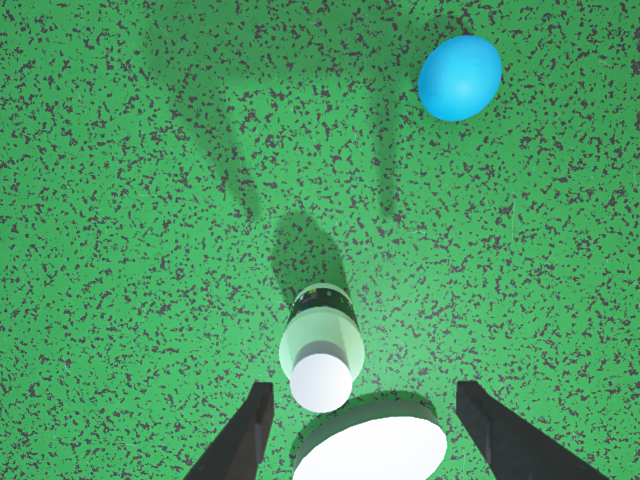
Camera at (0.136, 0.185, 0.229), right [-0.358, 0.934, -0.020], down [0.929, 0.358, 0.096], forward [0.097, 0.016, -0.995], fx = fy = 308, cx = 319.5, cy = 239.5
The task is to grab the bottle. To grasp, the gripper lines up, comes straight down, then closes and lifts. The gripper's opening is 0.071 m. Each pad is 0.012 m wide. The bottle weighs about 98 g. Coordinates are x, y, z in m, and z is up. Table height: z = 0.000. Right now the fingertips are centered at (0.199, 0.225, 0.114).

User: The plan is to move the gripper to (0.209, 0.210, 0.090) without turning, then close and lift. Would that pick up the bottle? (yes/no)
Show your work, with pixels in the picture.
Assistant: Open fingertips: (246, 374) and (396, 373)
Their height above the table: 0.090 m
Way in: clear.
The fingers overlap it by 0.007 m from their tips.
Width at the pads: 0.027 m
Once gripped, the pads press on it head-on.
Weight: about 98 g
Center of mass: (322, 334), 0.001 m horizontally from the middle of where it's gripped
The pads can hold that.
Answer: yes
